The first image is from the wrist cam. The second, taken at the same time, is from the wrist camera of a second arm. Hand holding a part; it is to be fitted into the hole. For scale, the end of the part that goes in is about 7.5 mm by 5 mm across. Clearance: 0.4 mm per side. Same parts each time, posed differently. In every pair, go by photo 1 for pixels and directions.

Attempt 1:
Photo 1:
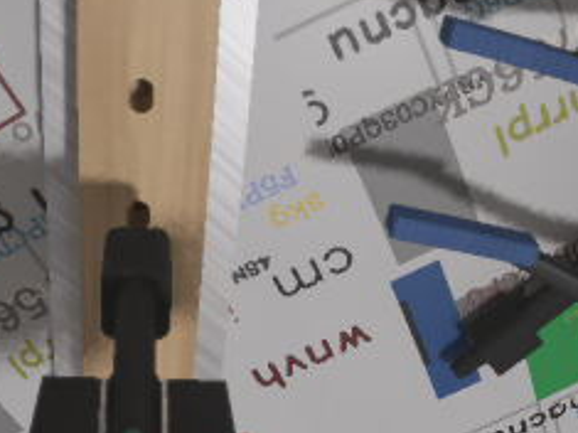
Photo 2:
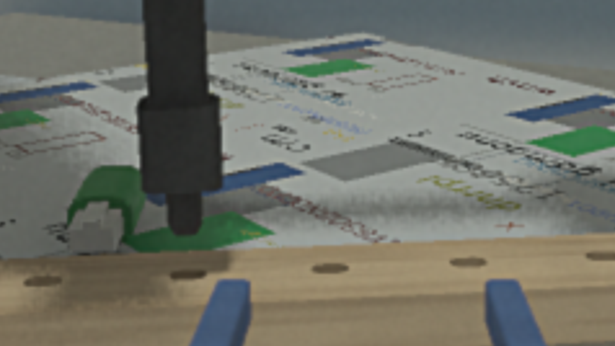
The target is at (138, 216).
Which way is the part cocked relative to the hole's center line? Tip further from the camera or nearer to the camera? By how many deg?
0°
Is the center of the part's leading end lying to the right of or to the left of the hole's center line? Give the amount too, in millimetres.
0.0 mm
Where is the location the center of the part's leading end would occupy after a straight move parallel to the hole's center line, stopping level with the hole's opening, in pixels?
(138, 216)

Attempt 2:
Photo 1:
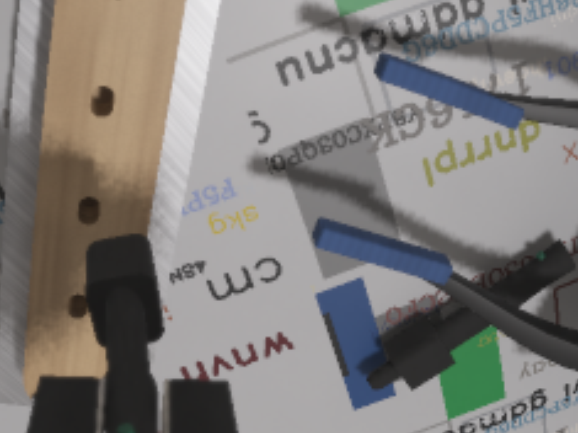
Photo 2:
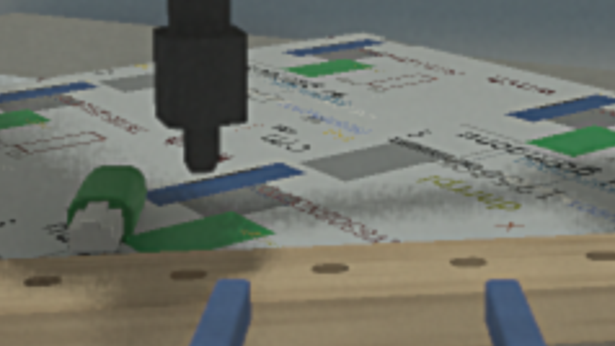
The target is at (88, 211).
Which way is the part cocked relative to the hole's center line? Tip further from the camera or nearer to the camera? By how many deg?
Further, 2°
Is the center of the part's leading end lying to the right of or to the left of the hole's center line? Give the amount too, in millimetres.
Right, 8.5 mm
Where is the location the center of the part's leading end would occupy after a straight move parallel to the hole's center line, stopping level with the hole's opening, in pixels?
(122, 199)

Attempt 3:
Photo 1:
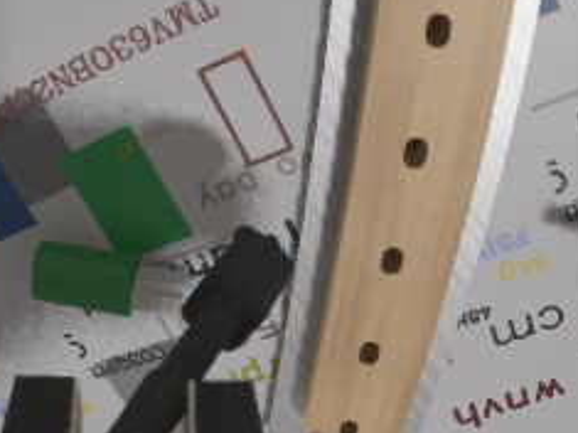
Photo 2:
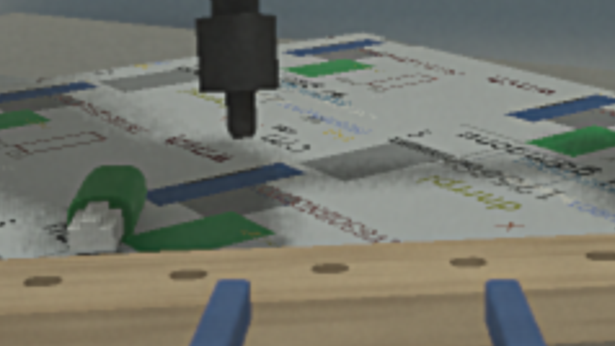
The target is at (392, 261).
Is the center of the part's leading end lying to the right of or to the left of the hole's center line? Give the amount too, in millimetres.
Left, 29.3 mm
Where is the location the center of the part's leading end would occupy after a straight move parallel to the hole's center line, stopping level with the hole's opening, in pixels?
(274, 201)

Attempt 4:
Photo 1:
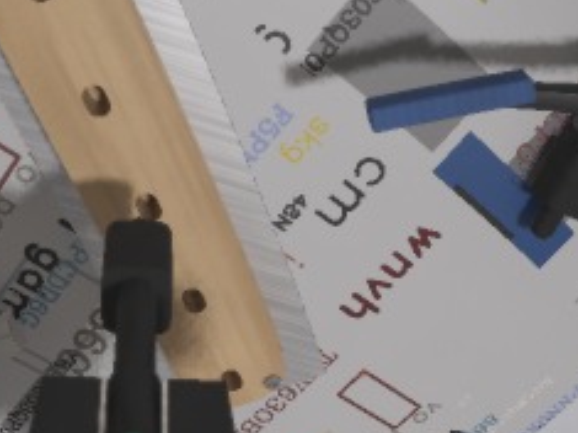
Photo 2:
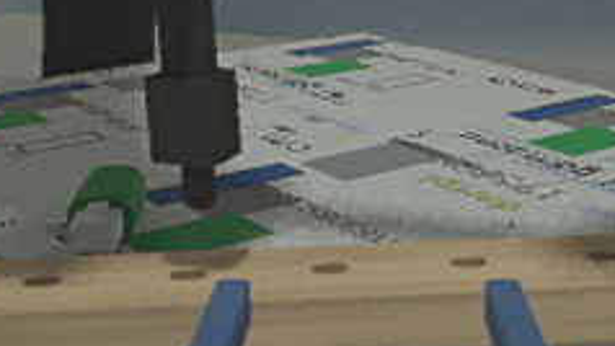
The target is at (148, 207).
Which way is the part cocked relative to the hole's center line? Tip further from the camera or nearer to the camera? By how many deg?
Nearer, 2°
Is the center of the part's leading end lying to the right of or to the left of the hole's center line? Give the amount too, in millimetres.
Left, 2.2 mm
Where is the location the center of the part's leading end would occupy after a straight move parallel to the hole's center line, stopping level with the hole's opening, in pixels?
(139, 197)
